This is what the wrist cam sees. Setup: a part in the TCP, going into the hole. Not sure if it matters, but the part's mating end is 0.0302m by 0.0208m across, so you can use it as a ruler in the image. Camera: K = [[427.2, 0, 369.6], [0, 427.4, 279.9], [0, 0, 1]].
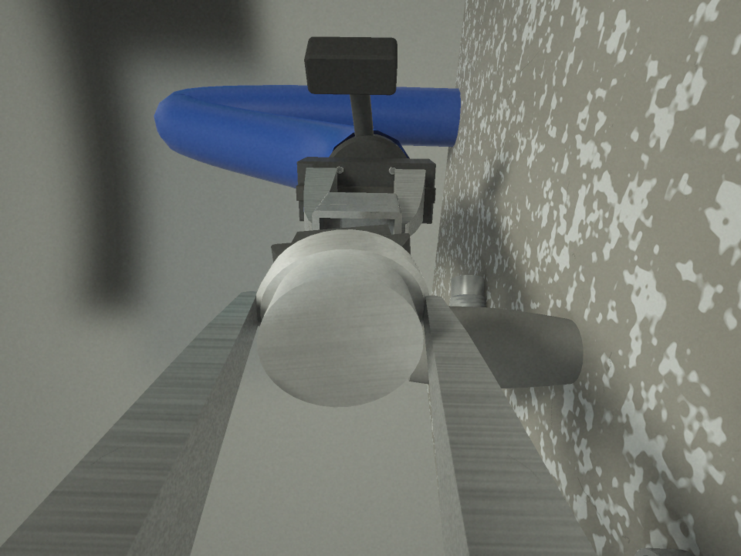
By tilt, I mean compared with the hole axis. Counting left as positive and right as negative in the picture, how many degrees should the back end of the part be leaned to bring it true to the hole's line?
3°

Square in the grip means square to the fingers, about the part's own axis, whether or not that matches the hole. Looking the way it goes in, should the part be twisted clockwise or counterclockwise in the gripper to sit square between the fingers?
It should be twisted clockwise in the gripper.

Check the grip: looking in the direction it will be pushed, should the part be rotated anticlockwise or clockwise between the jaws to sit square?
It should be rotated clockwise between the jaws.

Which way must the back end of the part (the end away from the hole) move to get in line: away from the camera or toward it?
Away from the camera

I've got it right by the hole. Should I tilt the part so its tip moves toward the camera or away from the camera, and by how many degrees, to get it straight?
Tip toward the camera, 2°

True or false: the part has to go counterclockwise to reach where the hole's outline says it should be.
False.

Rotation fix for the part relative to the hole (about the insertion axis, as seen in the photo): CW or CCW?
CW

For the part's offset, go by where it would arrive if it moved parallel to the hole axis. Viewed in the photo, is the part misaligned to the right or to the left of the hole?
Left

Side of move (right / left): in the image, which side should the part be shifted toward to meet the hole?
Right

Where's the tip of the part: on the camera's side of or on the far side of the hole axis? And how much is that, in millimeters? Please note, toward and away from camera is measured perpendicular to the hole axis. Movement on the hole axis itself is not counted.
camera's side, 2.9 mm
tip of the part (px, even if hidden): (345, 256)
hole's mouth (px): (356, 243)
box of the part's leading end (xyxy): [300, 224, 388, 286]
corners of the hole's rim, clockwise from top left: (319, 217), (394, 219), (393, 268), (320, 267)
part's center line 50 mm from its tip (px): (342, 315)
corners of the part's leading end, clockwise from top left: (300, 231), (385, 224), (388, 280), (307, 286)
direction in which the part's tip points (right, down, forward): [-0.04, -0.33, 0.94]
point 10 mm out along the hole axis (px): (355, 250)
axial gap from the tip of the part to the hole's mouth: 29.4 mm
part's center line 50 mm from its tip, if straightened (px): (329, 319)
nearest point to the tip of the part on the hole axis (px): (352, 266)
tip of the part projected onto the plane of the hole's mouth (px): (351, 235)
